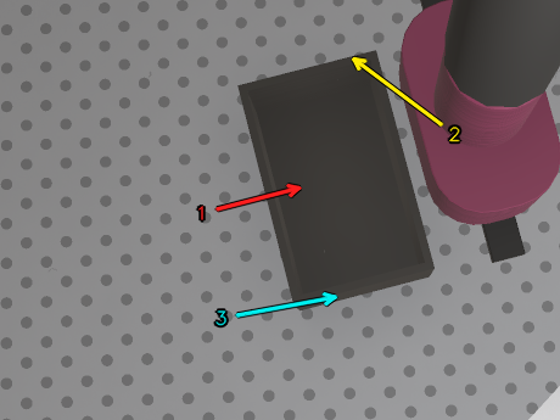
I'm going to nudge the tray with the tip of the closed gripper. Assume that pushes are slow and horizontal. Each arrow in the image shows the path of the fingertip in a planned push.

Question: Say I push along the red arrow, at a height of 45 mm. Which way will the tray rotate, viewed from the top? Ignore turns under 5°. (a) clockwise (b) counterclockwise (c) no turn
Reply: c
